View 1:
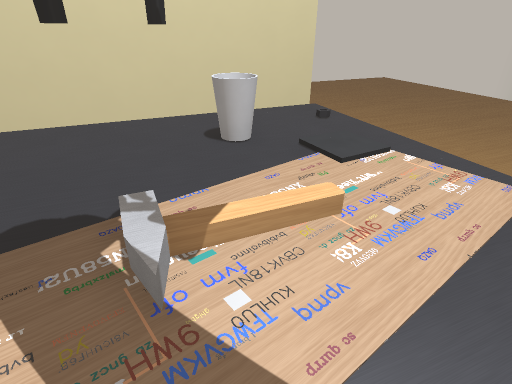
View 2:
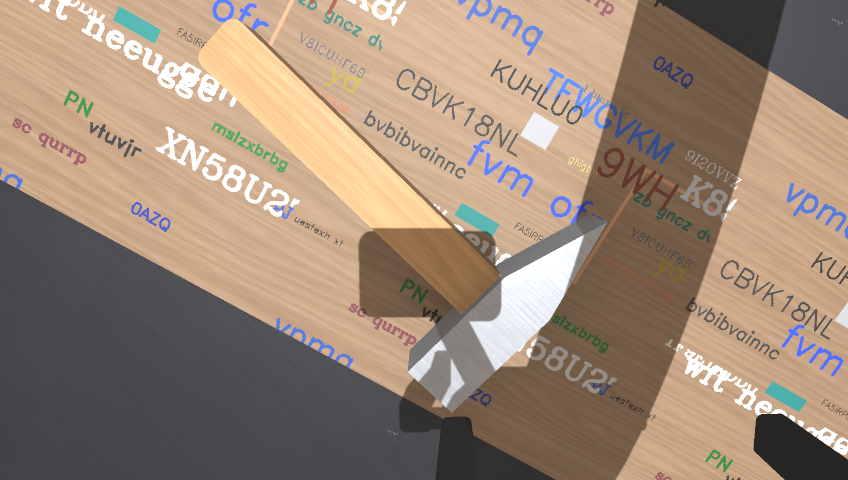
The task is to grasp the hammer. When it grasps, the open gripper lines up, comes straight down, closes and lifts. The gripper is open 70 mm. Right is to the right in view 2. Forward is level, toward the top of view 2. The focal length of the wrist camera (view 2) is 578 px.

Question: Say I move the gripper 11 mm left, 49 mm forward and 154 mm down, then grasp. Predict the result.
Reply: A finger hits the hammer on the way in.
